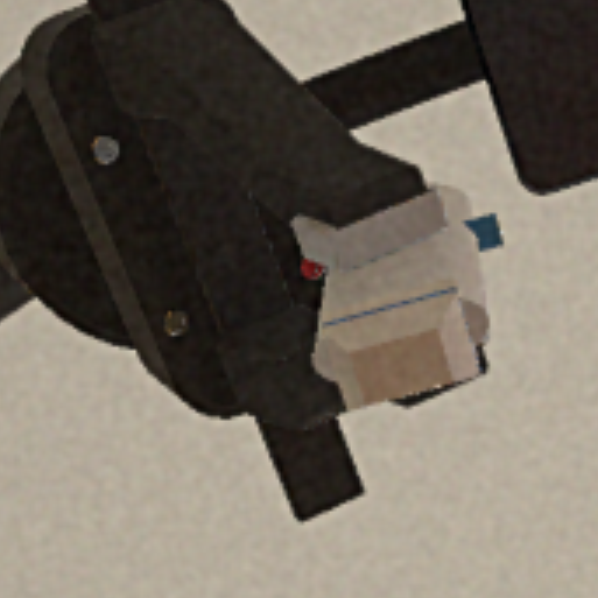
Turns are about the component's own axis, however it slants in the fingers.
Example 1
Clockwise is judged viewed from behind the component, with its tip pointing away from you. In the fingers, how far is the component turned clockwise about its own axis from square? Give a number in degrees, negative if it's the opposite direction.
-3
